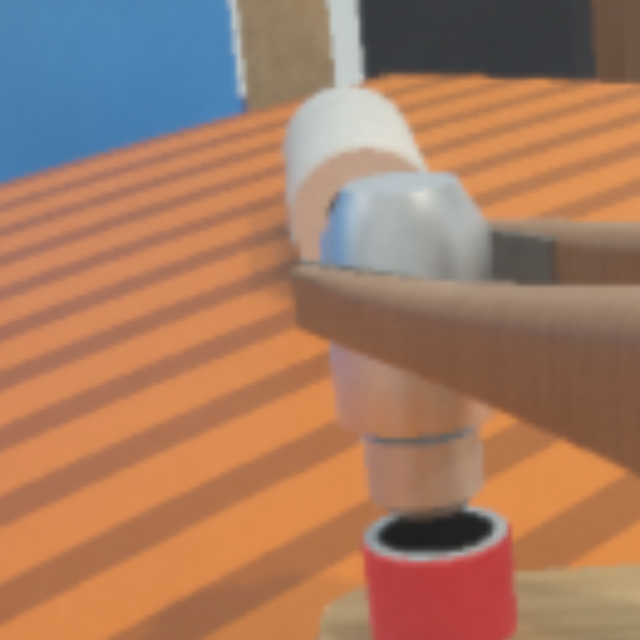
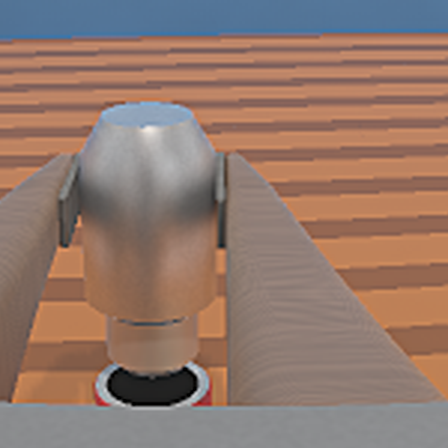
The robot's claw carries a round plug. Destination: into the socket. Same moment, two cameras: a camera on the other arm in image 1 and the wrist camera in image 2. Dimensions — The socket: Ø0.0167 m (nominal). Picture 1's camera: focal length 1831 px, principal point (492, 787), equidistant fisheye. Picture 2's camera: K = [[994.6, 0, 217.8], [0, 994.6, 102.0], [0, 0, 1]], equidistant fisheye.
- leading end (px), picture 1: (427, 503)
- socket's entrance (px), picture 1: (435, 531)
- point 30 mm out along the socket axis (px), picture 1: (418, 327)
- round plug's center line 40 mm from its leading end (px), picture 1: (403, 226)
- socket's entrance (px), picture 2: (152, 383)
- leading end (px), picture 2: (153, 360)
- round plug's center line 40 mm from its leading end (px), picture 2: (147, 149)
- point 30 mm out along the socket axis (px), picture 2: (147, 230)
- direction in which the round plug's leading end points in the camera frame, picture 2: [0.00, 0.96, 0.27]
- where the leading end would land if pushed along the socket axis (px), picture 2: (153, 379)
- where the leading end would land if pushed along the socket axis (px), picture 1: (429, 529)
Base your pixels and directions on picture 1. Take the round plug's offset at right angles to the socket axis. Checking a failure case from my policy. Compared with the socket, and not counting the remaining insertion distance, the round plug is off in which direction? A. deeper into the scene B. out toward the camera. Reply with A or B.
A
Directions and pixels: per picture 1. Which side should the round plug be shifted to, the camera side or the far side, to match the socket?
The camera side, 1.0 mm.
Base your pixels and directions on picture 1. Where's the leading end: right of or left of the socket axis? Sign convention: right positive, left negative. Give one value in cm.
-0.08
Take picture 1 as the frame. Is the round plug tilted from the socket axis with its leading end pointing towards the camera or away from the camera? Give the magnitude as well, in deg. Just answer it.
0°
